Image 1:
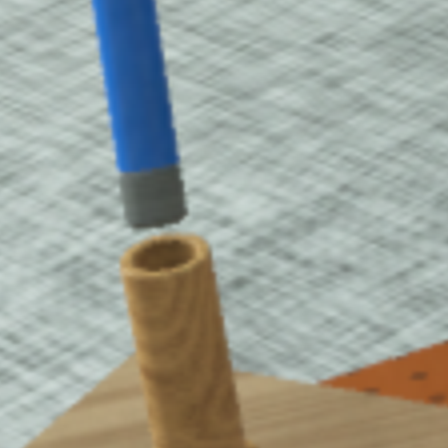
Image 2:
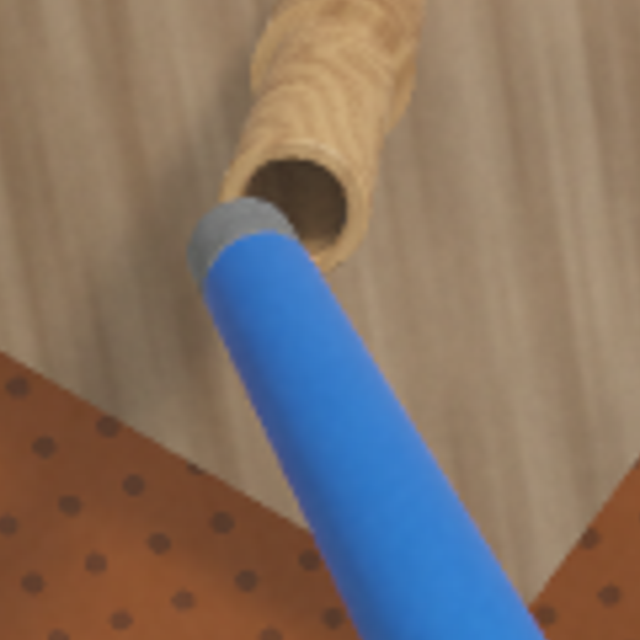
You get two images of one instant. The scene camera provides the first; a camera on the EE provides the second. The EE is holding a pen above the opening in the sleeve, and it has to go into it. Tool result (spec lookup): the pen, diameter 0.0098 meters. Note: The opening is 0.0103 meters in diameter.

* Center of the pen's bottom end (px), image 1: x=158, y=225
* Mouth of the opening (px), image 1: x=164, y=254
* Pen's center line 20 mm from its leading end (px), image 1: x=138, y=98
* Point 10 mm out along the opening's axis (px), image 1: x=154, y=197
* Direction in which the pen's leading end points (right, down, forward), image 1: [0.15, 0.99, -0.02]
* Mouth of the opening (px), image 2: x=293, y=210
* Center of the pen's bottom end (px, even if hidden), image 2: x=238, y=244
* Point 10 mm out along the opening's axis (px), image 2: x=280, y=255
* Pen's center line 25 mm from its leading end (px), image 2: x=303, y=365
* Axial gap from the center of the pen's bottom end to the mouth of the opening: 7 mm
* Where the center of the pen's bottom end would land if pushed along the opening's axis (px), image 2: x=249, y=213
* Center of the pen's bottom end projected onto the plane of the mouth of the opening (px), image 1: x=165, y=266
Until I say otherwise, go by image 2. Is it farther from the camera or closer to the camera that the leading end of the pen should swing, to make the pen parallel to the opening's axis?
Closer
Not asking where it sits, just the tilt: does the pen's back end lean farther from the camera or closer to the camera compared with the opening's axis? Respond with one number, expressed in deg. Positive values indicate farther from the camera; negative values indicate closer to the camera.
-7
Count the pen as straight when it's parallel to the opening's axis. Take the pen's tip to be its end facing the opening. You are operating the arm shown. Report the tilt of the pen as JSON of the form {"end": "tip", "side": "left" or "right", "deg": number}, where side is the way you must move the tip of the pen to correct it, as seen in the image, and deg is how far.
{"end": "tip", "side": "right", "deg": 19}
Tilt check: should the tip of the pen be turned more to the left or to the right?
right
